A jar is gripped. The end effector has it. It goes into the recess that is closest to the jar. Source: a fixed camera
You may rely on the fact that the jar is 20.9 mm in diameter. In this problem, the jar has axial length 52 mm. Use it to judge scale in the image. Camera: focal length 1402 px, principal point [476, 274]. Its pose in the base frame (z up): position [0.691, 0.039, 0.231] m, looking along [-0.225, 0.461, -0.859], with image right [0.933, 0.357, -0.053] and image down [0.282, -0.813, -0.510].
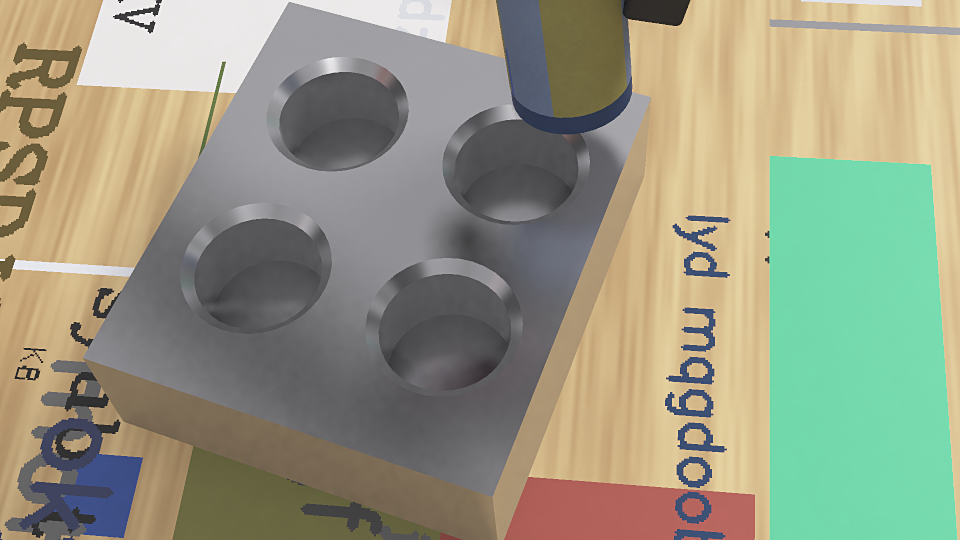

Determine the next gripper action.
Tilt the jar's back end 5 degrees to the right and 9 degrees toward the viewer, pivoting on its lower end. Shift the jar 10.2 mm to the left and 5.4 mm toward the viewer. Then push it straight in.
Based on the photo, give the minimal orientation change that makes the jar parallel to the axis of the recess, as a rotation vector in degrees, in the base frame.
[6, 8, 0]
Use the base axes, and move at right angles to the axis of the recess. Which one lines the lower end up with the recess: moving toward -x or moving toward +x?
-x
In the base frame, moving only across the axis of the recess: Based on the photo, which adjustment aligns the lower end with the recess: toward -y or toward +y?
-y
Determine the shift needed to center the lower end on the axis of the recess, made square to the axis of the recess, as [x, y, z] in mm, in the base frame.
[-7.7, -8.6, 0.0]
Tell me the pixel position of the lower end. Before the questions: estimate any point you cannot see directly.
[572, 99]
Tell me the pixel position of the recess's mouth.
[515, 162]
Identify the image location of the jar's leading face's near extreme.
[573, 134]
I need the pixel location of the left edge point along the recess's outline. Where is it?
[453, 164]
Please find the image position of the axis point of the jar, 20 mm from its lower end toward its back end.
[562, 10]
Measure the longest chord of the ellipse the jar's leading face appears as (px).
97 px
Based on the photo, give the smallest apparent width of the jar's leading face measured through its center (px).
67 px
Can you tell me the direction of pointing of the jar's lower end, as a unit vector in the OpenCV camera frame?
[0.14, 0.63, 0.77]
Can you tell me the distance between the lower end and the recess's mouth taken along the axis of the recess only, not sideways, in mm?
10.9 mm
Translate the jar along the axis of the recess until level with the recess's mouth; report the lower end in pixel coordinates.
[572, 137]
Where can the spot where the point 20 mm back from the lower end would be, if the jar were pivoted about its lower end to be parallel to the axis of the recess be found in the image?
[573, 23]
